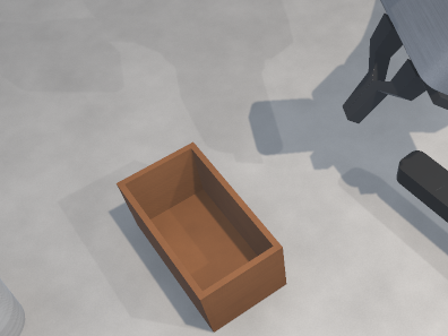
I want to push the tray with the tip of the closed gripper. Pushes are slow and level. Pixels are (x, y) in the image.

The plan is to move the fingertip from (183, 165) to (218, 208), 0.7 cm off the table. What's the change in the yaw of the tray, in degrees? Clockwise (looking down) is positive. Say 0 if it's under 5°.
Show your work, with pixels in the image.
In the image, it goes mostly down.
The center of mass is at (204, 238). Projected to the push's height, it's at (207, 248).
The push's line passes right of the center of mass.
Pushing down, right of the center of mass, turns it clockwise.
Answer: 14
